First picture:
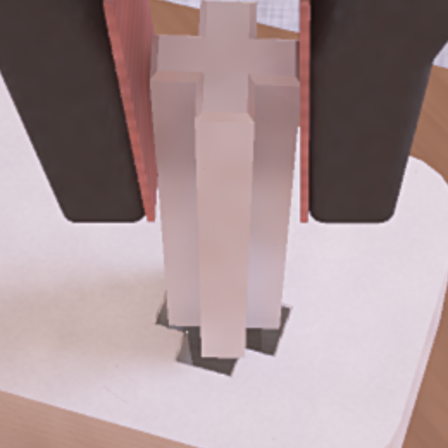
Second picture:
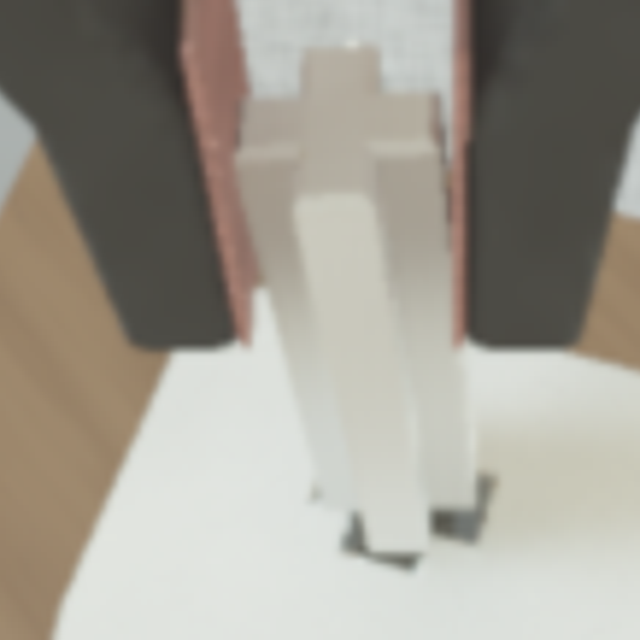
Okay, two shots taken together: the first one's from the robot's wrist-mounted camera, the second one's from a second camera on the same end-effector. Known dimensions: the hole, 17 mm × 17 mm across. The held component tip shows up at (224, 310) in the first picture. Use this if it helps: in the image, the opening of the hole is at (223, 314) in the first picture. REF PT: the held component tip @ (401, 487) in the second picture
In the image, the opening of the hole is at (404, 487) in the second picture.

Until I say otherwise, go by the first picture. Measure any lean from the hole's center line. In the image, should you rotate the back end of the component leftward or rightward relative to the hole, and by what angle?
Leftward, 3°
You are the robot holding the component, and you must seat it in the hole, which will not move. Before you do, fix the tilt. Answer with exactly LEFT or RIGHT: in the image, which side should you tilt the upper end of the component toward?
LEFT
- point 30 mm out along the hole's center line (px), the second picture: (394, 317)
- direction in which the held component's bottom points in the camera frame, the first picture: [-0.05, 0.40, 0.91]
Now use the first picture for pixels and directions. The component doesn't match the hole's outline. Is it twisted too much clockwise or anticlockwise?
anticlockwise
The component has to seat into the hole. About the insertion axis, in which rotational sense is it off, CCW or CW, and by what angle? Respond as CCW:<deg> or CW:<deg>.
CCW:17
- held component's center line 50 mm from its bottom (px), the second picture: (342, 154)
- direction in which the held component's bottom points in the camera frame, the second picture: [0.07, 0.43, 0.90]
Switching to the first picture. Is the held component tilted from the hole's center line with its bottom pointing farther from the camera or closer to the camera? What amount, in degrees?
farther, 1°
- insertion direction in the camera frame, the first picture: [0.01, 0.42, 0.91]
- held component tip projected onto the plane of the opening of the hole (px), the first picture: (225, 312)
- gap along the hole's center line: 1 mm
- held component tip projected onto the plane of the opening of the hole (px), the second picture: (401, 490)
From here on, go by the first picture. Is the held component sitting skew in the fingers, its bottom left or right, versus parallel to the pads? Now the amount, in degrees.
left, 3°
